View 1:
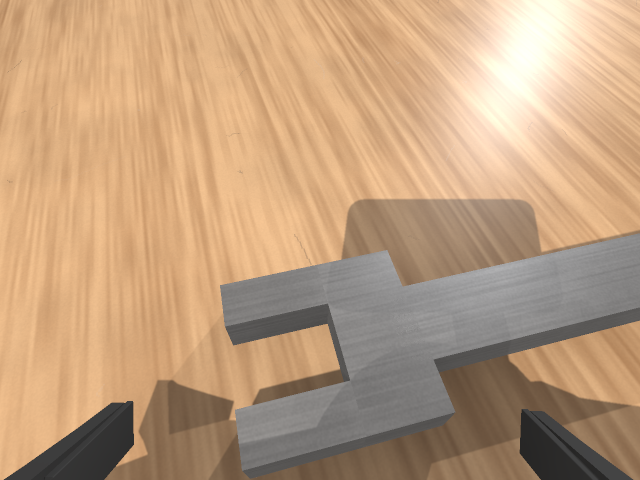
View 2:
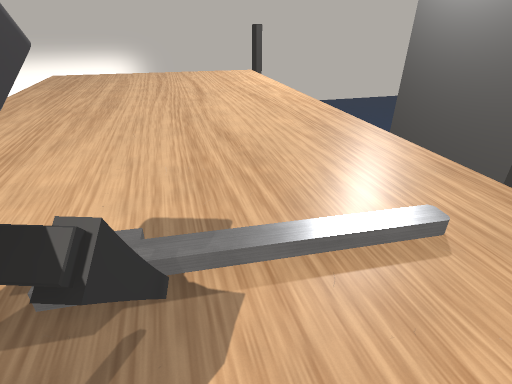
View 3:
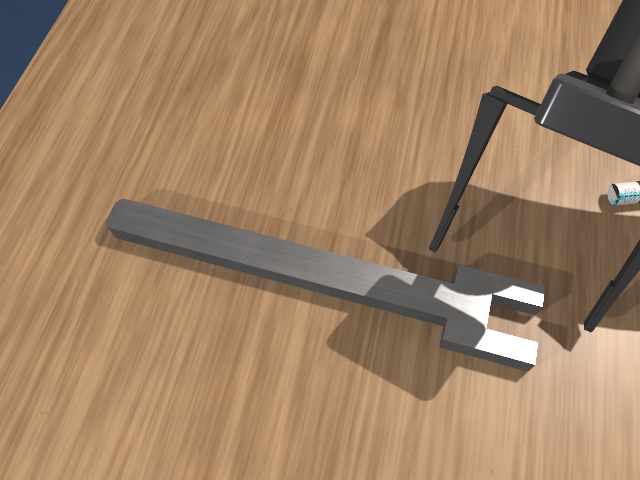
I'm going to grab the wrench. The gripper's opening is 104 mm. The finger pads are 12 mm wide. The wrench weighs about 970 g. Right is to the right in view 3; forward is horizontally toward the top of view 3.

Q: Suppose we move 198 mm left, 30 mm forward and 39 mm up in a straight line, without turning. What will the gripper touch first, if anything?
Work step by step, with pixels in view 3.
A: Path of the gripper's tip: (507, 287) to (202, 217)
Height above the table: 12 mm to 51 mm
Nothing is in the way.
Answer: Nothing
